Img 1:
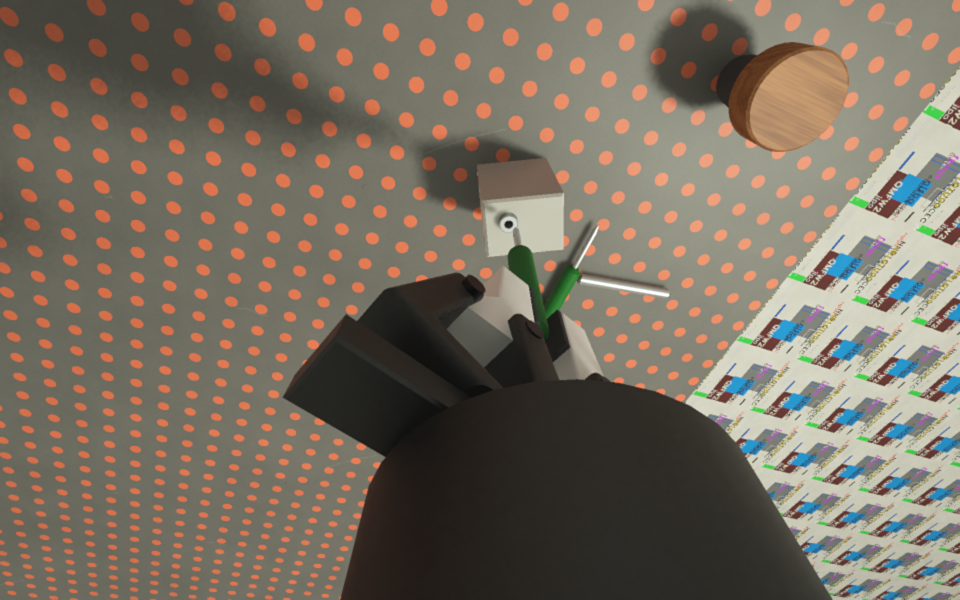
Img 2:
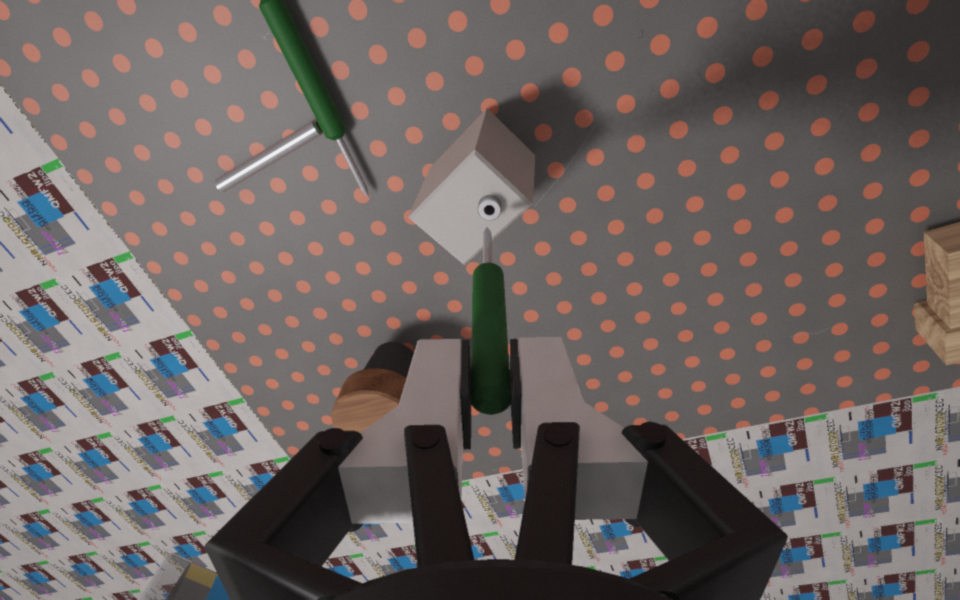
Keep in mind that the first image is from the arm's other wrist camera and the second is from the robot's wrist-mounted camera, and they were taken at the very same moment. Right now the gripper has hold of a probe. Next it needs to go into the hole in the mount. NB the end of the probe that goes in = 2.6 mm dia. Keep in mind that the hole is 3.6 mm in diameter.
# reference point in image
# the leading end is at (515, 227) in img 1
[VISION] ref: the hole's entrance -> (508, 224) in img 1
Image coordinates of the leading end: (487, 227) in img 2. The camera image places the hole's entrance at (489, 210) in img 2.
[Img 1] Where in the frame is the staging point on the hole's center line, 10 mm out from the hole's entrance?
(511, 236)
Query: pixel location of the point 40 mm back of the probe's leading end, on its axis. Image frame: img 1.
(522, 274)
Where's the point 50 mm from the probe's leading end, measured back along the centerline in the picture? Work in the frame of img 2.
(489, 329)
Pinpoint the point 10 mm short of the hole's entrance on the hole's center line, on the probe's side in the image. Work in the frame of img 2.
(486, 224)
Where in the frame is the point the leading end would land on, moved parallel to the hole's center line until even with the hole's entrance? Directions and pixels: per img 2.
(488, 217)
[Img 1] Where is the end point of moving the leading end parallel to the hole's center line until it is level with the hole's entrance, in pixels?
(513, 220)
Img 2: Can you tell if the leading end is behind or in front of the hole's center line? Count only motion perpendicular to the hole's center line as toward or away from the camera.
Behind
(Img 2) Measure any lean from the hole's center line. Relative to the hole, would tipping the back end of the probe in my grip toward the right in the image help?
No
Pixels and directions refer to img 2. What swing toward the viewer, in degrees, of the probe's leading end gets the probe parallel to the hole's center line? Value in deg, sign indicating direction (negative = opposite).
-0.5
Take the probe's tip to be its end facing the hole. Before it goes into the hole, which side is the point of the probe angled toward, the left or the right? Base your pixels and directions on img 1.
It's angled toward the right.
